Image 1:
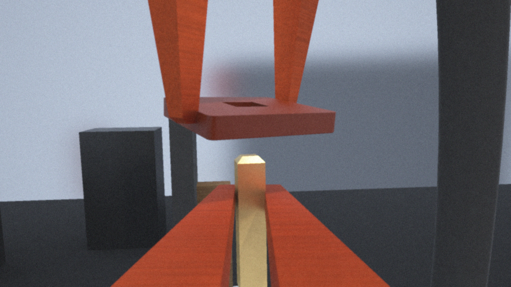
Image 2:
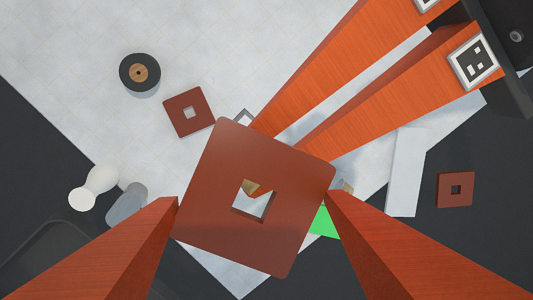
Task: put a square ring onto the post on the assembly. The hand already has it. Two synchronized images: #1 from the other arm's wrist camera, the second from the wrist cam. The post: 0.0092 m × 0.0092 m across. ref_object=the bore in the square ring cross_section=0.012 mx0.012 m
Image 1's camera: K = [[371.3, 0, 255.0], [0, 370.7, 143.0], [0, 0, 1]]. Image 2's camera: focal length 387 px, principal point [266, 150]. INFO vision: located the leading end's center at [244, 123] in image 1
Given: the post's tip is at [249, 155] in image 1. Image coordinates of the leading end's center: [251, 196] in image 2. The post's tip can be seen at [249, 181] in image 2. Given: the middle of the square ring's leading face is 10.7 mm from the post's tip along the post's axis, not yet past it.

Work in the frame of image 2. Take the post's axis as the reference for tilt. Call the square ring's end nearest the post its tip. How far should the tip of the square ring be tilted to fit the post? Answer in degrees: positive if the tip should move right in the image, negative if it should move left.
+3°
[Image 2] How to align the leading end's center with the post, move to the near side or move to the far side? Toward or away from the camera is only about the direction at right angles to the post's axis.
near side
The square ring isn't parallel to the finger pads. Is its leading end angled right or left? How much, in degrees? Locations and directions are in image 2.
left, 4°
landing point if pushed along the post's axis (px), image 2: [250, 185]
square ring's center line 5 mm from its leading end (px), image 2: [253, 200]
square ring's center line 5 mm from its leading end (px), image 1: [244, 109]
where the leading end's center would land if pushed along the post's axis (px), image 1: [244, 155]
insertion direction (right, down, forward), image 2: [-0.07, -0.28, 0.96]
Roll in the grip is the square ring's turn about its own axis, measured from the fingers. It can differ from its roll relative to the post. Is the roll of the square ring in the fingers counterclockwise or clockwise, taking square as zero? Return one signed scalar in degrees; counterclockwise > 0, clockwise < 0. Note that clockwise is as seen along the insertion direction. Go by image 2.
-26
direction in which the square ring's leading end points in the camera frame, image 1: [-0.05, 0.97, 0.22]
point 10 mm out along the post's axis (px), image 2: [250, 191]
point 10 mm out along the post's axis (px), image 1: [248, 125]
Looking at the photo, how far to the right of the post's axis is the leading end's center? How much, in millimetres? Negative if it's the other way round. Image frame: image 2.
0.2
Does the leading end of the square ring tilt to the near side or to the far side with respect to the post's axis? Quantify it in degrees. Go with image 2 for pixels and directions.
far side, 7°
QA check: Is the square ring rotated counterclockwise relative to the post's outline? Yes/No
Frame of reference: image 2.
Yes
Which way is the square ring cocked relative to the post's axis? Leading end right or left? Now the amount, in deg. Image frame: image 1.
left, 4°
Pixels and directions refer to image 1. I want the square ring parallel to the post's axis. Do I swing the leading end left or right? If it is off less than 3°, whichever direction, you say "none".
right
